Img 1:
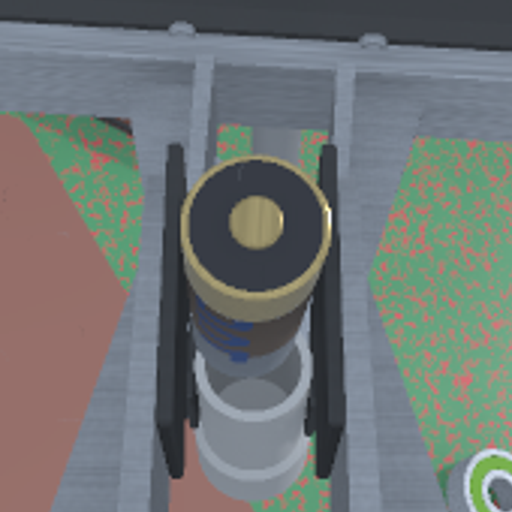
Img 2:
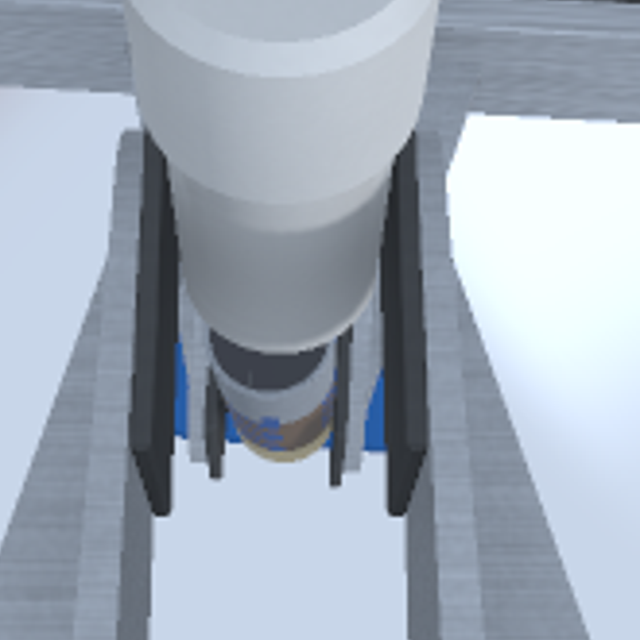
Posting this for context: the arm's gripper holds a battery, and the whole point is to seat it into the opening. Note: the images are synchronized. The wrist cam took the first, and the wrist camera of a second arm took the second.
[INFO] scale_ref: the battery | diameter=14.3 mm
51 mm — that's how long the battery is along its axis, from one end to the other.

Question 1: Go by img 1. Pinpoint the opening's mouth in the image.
[253, 364]
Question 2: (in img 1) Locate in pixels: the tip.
[244, 326]
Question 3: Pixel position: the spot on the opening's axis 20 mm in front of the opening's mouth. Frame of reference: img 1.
[254, 317]
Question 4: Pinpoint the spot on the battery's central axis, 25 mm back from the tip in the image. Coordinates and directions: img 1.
[249, 285]
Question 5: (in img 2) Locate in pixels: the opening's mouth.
[280, 263]
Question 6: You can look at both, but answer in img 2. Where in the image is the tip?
[269, 332]
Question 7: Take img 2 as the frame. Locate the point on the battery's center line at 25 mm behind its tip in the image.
[277, 378]
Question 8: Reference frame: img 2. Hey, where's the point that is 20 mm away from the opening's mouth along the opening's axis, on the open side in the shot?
[279, 344]
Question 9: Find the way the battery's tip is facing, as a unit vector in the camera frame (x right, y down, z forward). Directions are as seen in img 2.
[-0.03, -0.30, -0.95]
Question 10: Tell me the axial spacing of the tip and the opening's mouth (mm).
21.6
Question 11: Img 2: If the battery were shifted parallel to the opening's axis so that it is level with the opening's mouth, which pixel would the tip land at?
[267, 244]
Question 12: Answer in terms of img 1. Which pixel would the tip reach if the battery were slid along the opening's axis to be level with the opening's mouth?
[245, 376]
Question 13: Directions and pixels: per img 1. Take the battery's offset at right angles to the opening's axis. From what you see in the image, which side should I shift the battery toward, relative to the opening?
The right
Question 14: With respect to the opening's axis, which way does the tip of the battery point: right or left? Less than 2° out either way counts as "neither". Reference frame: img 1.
neither
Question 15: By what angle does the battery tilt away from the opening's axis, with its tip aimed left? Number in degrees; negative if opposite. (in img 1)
1
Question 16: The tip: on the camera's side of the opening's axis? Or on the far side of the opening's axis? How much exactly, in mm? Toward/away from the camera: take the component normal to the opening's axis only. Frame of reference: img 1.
2.0 mm to the camera's side
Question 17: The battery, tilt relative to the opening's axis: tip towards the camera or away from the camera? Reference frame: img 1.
away
